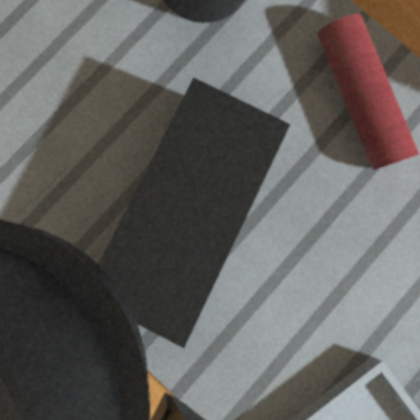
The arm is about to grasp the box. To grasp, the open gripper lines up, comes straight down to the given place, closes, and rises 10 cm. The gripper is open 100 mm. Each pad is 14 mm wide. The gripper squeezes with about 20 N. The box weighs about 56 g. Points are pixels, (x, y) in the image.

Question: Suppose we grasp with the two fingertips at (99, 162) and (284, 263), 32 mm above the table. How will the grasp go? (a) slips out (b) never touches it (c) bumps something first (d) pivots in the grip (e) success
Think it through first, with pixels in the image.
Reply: Way in: clear.
The fingers overlap it by 5 mm from their tips.
Width at the pads: 51 mm
Once gripped, the pads press on it head-on.
Weight: about 56 g
Center of mass: (185, 210), 1 mm horizontally from the middle of where it's gripped
The pads can hold that.
Answer: e
